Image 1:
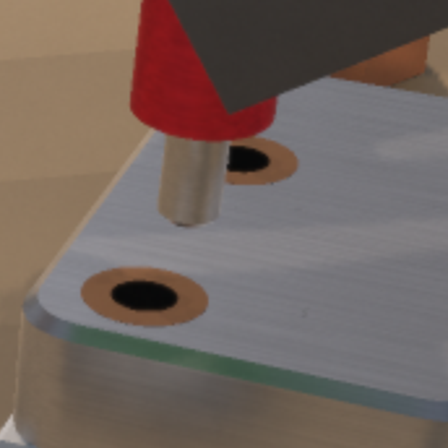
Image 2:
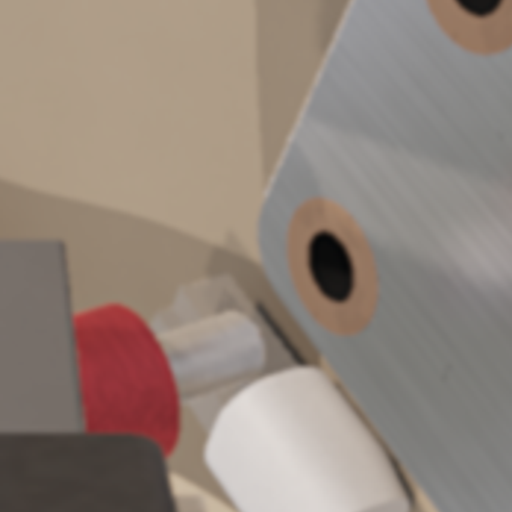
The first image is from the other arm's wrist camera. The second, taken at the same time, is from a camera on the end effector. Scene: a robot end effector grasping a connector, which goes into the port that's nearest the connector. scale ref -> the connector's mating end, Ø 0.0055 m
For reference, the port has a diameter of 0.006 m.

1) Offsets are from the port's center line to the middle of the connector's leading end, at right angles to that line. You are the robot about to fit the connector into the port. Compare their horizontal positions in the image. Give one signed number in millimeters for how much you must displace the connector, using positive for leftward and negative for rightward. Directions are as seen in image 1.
+3.0 mm
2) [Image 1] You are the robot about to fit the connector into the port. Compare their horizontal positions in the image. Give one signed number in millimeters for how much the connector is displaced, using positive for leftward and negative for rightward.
-3.0 mm
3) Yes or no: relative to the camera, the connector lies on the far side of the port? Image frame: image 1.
No
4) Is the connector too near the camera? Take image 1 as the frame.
Yes
